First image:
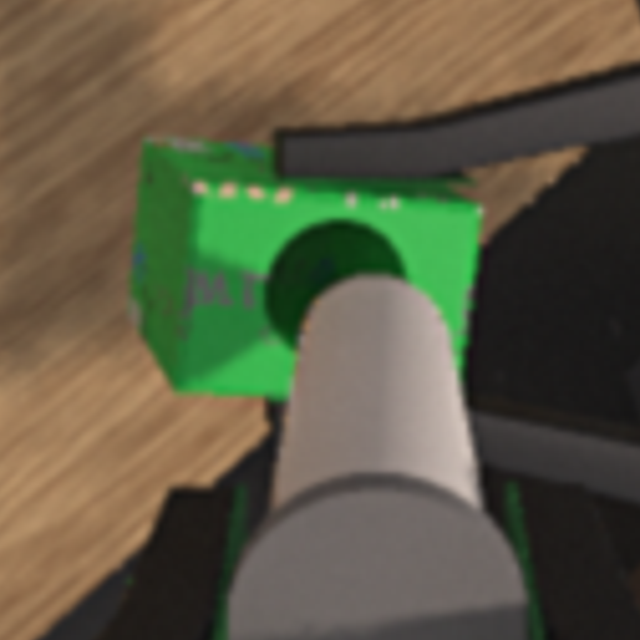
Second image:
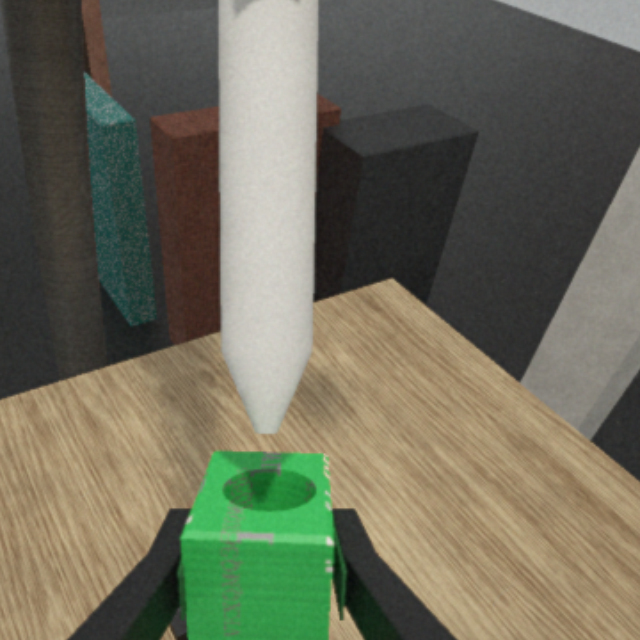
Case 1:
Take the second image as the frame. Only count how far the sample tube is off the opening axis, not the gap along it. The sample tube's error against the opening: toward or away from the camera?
Toward

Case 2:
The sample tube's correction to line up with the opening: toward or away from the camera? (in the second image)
Away

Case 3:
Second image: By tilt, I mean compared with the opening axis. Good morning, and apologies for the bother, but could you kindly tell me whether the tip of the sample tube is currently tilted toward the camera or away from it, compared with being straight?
Toward

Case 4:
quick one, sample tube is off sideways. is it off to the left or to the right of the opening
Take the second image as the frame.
to the left
